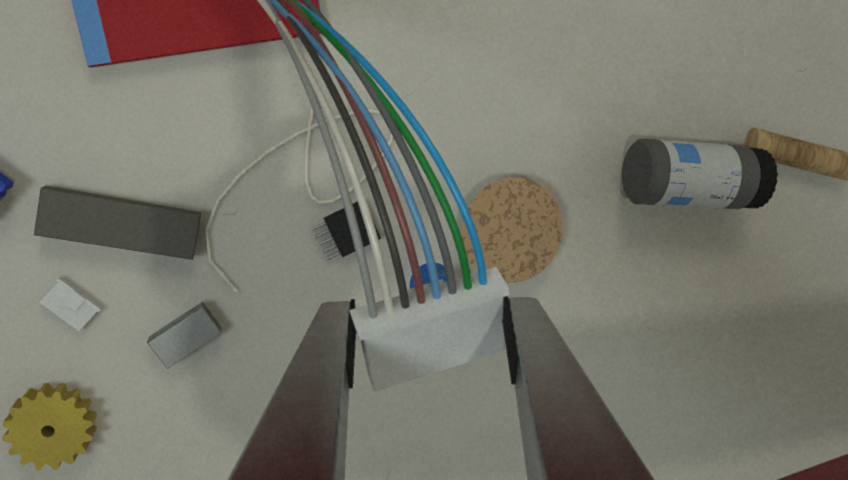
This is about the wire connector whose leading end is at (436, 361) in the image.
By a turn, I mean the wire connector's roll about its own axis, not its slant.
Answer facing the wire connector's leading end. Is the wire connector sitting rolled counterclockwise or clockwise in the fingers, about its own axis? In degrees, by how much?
Clockwise, 17°
